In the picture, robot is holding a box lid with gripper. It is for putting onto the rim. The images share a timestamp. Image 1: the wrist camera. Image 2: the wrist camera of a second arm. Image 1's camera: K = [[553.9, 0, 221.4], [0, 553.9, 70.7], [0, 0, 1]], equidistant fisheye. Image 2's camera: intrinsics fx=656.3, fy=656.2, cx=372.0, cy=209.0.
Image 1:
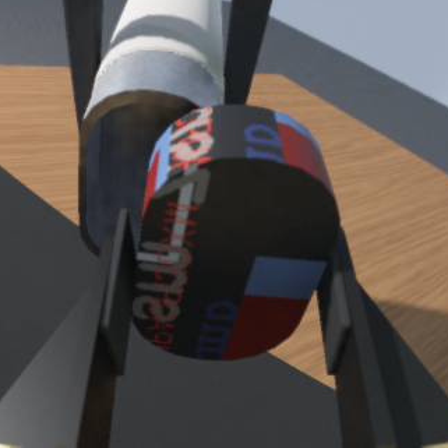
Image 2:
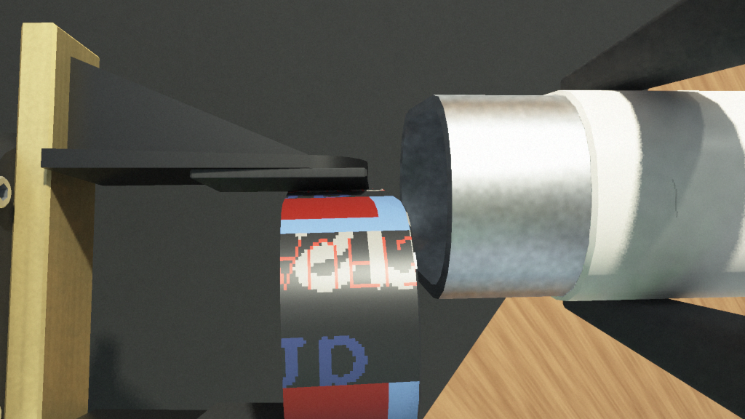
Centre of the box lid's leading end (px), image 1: (225, 218)
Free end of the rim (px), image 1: (145, 193)
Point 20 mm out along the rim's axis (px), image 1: (135, 258)
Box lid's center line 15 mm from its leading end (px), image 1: (228, 269)
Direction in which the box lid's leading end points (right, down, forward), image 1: [-0.03, -0.44, 0.90]
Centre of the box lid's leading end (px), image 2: (393, 298)
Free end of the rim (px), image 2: (419, 193)
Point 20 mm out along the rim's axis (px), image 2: (299, 195)
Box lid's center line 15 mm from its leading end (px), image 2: (304, 302)
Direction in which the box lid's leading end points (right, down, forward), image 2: [1.00, -0.03, 0.09]
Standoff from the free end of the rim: 4 mm
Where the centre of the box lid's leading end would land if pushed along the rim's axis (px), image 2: (419, 297)
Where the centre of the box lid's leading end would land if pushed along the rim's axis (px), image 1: (225, 205)
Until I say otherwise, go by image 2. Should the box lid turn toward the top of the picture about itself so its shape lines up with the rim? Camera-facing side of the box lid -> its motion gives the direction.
Yes
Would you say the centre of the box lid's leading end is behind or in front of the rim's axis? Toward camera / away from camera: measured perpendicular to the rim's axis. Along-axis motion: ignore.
Behind
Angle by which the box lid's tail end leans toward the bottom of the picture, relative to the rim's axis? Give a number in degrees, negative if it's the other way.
1
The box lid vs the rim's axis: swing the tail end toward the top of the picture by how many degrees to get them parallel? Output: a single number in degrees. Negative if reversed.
1
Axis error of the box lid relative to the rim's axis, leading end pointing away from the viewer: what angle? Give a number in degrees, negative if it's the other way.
0
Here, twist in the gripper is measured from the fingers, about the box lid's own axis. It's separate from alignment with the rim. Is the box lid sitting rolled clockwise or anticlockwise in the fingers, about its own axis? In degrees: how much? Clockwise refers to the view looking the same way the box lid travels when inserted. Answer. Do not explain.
Clockwise, 11°
